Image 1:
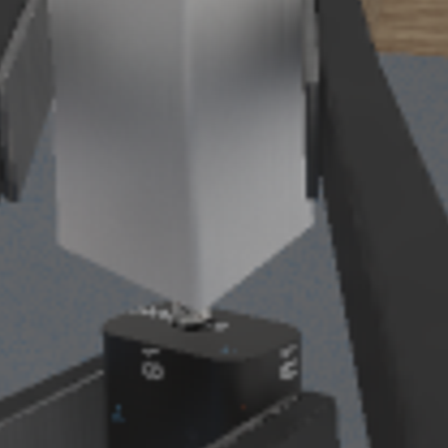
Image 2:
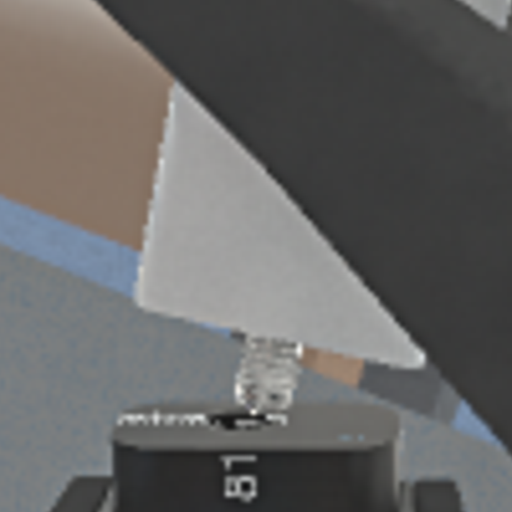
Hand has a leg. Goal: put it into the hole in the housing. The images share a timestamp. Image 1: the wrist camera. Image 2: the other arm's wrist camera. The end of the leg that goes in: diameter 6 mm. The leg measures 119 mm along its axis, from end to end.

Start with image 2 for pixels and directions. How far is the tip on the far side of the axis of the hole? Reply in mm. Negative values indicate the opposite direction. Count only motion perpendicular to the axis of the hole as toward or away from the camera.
-4
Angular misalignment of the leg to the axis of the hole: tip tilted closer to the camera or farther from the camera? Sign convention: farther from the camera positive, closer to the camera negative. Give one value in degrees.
17
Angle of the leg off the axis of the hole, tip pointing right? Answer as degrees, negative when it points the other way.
-12
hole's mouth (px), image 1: x=194, y=323
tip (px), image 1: x=191, y=312
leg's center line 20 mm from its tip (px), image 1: x=186, y=200
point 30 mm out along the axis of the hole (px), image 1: x=189, y=131
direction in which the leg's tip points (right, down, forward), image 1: [0.01, 0.89, 0.46]
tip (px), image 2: x=262, y=399
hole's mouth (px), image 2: x=238, y=420
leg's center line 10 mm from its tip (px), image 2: x=280, y=315
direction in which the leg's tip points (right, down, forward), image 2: [-0.23, 0.75, 0.62]
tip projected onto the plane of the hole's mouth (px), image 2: x=263, y=430
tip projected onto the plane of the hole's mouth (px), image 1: x=192, y=334
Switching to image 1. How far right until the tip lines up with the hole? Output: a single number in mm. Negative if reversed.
0
